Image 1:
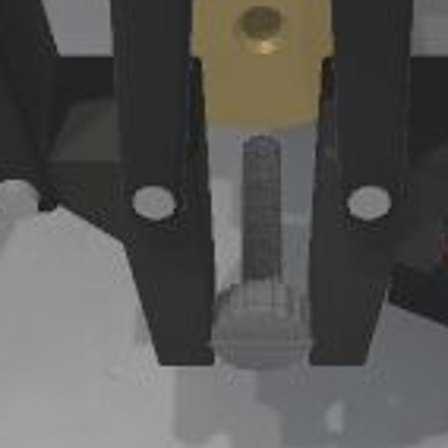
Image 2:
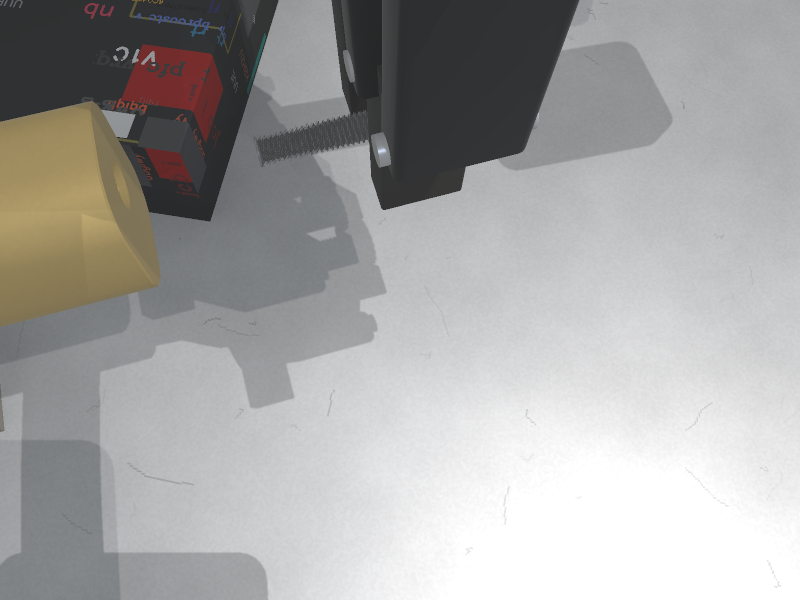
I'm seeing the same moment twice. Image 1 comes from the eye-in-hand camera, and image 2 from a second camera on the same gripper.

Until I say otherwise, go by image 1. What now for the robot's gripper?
It's lined up and straight, so guide it straight in.
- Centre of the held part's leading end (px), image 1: (261, 148)
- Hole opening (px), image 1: (261, 30)
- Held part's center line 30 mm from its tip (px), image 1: (261, 311)
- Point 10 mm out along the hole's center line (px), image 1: (261, 75)
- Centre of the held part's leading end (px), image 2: (257, 152)
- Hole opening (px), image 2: (121, 184)
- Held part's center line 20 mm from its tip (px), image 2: (362, 126)
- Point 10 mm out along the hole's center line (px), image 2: (176, 171)
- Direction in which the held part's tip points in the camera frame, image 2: [-0.96, 0.26, -0.11]
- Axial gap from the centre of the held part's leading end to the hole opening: 24.7 mm
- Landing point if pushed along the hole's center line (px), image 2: (121, 185)
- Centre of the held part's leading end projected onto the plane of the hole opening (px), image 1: (261, 31)
